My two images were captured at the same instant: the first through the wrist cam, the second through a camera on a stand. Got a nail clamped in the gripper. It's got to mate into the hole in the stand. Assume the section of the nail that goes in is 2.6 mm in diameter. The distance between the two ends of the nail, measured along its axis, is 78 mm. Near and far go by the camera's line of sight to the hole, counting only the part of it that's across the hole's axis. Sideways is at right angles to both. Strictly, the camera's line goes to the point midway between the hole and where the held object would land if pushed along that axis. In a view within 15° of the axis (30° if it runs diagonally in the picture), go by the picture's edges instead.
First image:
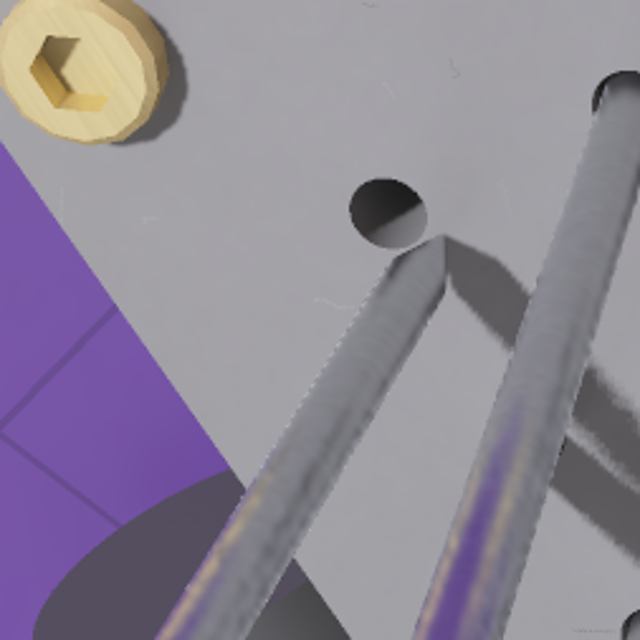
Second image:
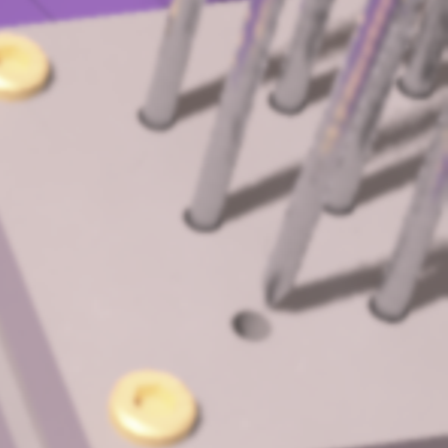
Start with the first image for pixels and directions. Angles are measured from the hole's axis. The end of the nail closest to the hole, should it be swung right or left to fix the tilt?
It should be swung left.

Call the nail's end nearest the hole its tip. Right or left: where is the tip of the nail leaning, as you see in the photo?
right

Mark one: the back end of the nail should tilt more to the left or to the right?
right

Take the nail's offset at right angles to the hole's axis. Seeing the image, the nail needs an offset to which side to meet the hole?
The left

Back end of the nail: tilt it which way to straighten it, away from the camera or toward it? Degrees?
Toward the camera, 3.3°

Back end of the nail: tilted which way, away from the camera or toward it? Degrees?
Away from the camera, 3.3°
